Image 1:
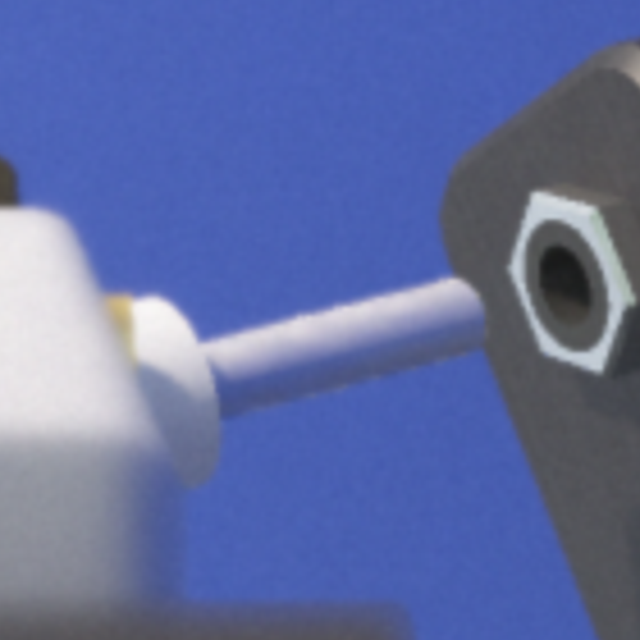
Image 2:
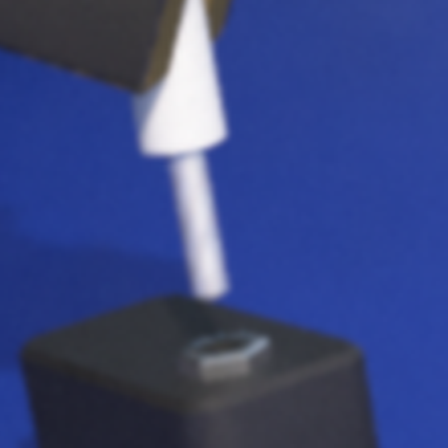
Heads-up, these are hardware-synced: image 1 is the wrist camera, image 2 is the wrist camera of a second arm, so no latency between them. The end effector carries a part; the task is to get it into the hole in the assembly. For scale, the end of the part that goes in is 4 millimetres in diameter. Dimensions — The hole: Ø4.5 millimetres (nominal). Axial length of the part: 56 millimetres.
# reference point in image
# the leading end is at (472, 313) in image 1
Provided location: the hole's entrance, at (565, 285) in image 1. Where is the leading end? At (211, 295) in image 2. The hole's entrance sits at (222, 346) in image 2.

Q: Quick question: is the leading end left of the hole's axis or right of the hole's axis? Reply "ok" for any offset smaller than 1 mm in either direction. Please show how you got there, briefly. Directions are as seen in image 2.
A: Leading end at (211, 295), hole at (222, 346)
Gap along the axis ≈ 6.2 mm
Pushed straight in, it lands at (220, 346)
Its miss has a component of 1.9 px left
Scale that way ≈ 8.64 px/mm
Offset = 1.9 / 8.64 = 0.2 mm
Final answer: ok

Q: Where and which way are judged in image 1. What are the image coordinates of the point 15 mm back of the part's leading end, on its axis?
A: (223, 379)

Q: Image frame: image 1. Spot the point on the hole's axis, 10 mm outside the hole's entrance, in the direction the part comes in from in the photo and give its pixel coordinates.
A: (407, 327)

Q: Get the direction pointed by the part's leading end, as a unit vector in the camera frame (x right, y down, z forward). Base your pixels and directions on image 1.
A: [0.91, -0.19, 0.37]

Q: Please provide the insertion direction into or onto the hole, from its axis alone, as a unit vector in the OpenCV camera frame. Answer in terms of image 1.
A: [0.91, -0.19, 0.37]

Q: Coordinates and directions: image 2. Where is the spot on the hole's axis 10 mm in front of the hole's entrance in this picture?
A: (207, 263)

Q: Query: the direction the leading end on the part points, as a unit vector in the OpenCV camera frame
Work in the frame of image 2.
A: [0.17, 0.91, 0.38]

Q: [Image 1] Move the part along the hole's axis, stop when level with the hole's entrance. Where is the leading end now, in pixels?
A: (568, 288)
